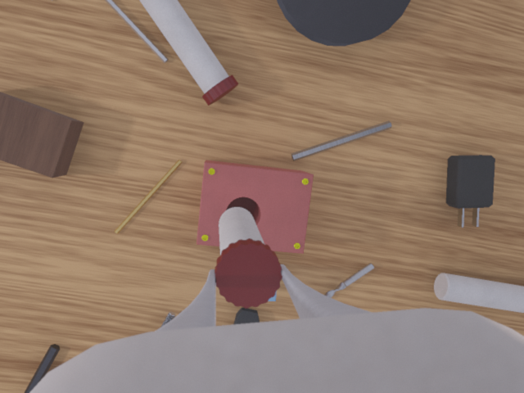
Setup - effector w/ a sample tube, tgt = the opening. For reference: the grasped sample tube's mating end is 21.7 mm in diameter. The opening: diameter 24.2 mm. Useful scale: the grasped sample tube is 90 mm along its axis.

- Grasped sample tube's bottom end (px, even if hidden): (236, 224)
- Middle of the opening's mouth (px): (243, 214)
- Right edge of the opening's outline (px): (260, 214)
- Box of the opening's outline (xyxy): [225, 197, 260, 231]
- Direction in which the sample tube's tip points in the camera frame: [-0.11, -0.17, 0.98]
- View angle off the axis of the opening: 10°
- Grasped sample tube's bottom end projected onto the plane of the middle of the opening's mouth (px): (234, 215)
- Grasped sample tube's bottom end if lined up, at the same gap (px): (246, 223)
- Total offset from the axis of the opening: 6.2 mm
